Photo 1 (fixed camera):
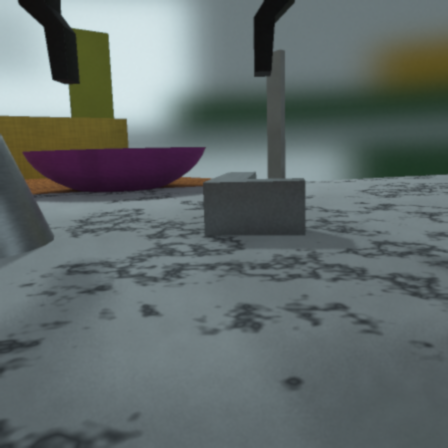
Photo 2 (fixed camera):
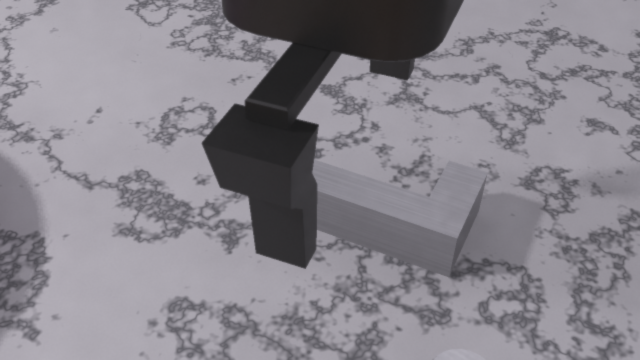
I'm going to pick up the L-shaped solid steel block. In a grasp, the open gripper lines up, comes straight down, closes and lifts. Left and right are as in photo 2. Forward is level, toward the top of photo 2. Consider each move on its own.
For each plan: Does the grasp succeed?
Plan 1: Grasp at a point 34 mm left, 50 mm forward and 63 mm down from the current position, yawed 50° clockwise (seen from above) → No.
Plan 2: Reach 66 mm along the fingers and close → Yes.
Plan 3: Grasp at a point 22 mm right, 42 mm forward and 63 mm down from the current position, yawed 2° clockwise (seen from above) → Yes.
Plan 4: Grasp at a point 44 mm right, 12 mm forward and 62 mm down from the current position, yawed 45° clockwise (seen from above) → No.
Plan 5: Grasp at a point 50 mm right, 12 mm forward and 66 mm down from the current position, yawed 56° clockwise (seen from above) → No.
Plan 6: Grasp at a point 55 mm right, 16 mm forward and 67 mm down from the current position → No.
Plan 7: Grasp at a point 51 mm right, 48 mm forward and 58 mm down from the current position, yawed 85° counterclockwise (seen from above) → Yes.
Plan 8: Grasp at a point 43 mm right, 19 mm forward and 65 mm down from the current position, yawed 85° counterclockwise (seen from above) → No.
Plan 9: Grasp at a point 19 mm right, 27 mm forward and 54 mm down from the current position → Yes.
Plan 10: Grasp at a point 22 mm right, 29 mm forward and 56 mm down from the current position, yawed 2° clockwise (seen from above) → Yes.
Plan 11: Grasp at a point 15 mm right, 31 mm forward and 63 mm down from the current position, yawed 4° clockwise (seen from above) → Yes.
